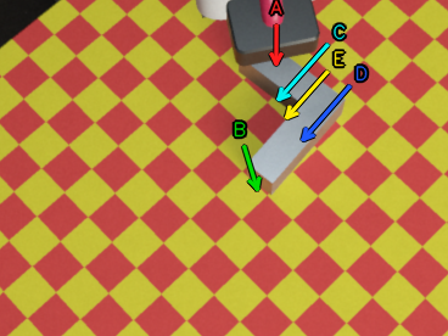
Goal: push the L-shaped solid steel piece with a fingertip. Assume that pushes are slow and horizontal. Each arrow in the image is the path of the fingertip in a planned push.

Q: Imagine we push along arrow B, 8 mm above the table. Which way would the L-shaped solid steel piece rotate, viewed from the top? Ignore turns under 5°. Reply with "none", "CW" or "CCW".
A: CCW
